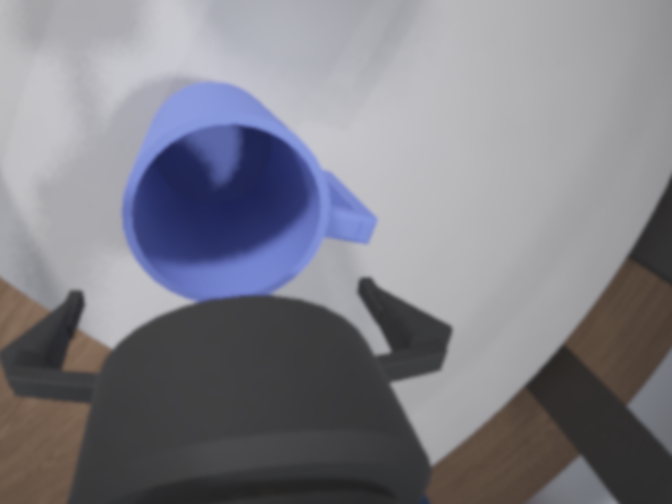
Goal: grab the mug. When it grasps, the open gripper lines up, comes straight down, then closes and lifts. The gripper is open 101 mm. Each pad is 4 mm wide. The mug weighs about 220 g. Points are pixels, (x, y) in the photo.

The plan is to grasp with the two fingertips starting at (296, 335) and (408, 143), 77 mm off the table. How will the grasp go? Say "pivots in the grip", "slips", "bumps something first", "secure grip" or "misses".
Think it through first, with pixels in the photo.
Way in: clear.
The fingers overlap it by 9 mm from their tips.
Width at the pads: 11 mm
Once gripped, the pads press on it head-on.
Weight: about 220 g
Center of mass: (230, 172), 57 mm horizontally from the middle of where it's gripped
The pads can hold that.
Answer: secure grip
